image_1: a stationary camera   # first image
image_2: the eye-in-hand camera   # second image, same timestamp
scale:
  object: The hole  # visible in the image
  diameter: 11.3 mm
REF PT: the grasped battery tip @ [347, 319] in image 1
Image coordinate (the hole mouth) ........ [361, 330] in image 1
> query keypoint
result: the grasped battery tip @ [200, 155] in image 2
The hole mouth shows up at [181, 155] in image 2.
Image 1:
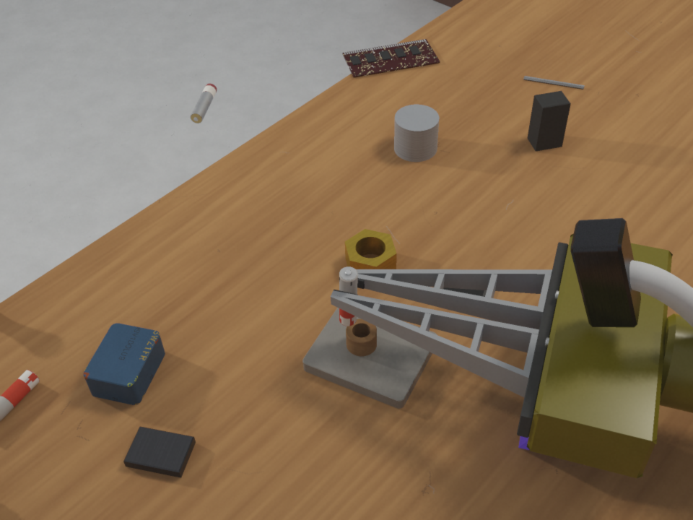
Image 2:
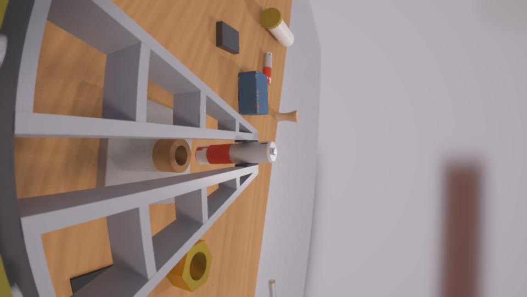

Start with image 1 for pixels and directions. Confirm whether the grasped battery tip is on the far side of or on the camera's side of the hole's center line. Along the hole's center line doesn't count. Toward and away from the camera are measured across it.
Far side
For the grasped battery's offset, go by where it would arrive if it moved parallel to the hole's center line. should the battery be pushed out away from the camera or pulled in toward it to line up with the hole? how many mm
pulled in toward the camera, 3 mm
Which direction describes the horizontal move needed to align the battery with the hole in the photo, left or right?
Right
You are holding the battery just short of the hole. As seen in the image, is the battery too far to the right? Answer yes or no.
No
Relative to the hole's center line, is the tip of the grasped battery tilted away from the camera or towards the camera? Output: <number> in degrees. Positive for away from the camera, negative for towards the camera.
4
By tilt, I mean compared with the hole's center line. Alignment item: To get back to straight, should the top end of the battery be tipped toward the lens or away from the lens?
The top end should be tipped 4° away from the lens.
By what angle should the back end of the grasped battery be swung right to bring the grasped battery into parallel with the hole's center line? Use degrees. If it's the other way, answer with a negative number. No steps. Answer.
-2
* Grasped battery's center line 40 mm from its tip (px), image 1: [348, 277]
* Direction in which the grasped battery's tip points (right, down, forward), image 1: [-0.01, 0.65, 0.76]
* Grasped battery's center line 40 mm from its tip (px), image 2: [265, 151]
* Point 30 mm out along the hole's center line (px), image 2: [228, 156]
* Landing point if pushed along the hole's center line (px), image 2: [190, 155]
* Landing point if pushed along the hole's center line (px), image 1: [348, 327]
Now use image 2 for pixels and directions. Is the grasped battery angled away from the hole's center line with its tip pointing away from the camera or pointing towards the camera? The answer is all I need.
Away
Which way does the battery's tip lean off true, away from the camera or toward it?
Away
